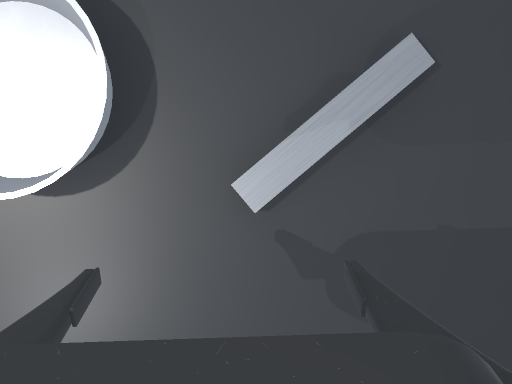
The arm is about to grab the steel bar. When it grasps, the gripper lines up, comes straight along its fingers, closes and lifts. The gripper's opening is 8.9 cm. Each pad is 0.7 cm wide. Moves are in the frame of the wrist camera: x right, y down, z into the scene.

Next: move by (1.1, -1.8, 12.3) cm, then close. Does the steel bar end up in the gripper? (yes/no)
no

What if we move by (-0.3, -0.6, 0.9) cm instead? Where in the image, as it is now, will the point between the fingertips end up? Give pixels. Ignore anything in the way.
(215, 252)

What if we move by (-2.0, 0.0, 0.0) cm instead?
(169, 271)
